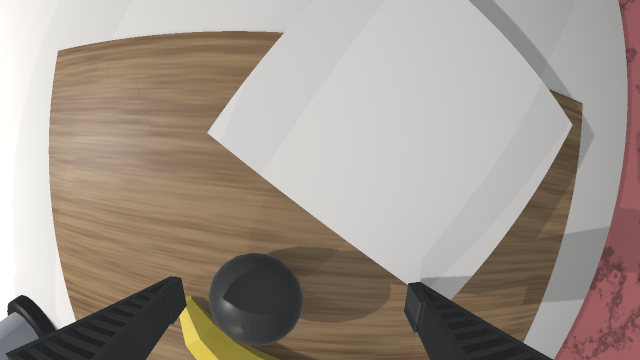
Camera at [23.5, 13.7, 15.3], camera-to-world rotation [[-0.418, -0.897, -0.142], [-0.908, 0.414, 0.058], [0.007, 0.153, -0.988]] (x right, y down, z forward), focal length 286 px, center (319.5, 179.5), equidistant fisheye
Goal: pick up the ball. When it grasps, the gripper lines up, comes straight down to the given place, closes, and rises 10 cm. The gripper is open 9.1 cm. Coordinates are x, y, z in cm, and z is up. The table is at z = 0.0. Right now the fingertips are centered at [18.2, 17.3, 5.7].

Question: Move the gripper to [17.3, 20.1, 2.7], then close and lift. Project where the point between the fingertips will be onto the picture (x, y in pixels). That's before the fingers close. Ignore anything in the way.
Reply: [255, 300]

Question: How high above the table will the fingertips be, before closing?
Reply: 2.7 cm

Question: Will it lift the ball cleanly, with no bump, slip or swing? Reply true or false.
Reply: true
